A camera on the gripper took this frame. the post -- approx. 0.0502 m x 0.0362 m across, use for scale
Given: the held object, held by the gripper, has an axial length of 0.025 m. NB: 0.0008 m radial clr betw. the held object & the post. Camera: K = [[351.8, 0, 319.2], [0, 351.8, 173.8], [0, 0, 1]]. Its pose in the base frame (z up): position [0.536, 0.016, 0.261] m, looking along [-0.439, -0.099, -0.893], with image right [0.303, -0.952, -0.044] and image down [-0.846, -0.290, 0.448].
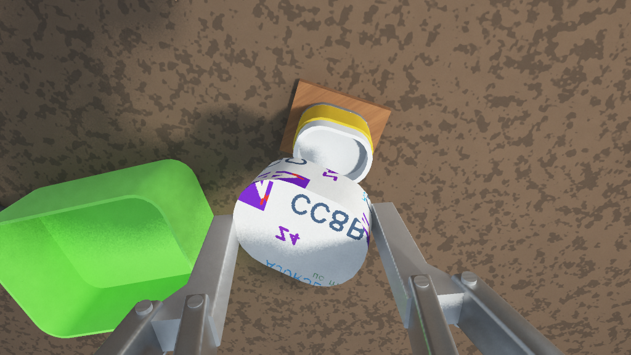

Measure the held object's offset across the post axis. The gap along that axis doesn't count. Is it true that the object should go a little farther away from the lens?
Yes
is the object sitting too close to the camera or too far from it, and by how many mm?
too close to the camera, 2.8 mm
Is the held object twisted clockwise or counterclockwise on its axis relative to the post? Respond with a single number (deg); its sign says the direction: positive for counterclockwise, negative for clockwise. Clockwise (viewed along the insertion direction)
-1.9
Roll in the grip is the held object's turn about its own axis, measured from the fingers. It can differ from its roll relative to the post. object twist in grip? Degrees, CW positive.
+22.8°
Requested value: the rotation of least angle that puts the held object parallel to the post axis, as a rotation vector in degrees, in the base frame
[11, 0, 0]
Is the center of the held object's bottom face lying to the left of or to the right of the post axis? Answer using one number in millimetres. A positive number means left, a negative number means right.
8.9
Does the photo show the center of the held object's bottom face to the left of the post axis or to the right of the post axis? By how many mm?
8.9 mm left
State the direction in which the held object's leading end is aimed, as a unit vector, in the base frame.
[0.00, -0.19, -0.98]
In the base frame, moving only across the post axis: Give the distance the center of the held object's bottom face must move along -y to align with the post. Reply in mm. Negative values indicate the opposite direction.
9.3
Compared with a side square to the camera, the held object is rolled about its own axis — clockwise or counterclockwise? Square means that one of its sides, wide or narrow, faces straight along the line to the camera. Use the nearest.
counterclockwise
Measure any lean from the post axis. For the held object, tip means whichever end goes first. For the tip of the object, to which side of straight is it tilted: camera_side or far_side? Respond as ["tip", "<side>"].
["tip", "far_side"]
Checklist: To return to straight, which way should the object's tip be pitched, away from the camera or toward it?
The tip should be pitched 2.7° toward the camera.
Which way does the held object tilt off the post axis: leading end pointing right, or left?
right
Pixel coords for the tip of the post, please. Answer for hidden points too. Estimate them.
(332, 157)
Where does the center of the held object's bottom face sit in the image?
(312, 206)
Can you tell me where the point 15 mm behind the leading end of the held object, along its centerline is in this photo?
(304, 223)
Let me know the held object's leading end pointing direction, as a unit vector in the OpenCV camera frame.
[0.22, -0.39, 0.90]
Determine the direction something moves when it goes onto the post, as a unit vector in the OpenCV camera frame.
[0.04, -0.45, 0.89]
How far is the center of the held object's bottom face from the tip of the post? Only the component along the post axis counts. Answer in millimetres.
64.8 mm
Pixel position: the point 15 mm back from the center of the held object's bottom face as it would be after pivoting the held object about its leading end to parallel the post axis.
(310, 225)
